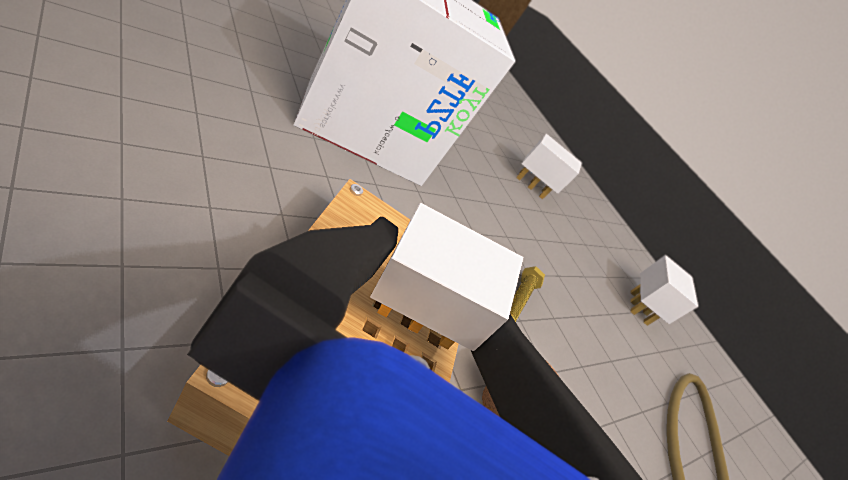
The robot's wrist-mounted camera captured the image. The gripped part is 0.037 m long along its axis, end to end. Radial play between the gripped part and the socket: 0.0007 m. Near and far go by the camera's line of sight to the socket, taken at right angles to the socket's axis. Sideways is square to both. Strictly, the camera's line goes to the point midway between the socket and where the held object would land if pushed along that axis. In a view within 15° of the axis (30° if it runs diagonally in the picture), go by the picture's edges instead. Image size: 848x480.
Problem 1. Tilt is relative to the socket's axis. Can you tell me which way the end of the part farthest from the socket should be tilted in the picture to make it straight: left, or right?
Right

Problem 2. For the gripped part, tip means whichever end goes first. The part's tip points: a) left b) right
b

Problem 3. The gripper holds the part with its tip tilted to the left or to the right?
The tip is tilted to the right.

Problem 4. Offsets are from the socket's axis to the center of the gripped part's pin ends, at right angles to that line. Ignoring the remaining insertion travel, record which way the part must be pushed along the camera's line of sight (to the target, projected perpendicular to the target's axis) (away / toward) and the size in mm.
Toward, 3.3 mm

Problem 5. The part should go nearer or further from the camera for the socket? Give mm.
Nearer, 3.3 mm.

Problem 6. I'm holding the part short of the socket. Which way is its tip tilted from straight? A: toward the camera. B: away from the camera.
B

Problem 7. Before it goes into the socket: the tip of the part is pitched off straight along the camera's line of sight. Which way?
Away from the lens
